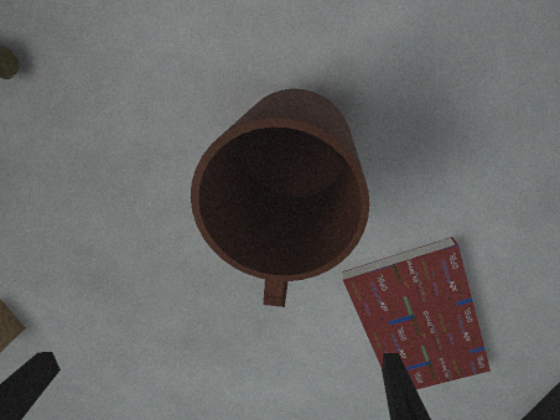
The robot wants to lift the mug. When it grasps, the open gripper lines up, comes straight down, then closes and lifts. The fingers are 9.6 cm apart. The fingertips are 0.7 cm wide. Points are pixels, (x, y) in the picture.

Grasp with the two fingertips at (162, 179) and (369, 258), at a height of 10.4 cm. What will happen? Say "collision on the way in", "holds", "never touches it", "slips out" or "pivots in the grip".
never touches it
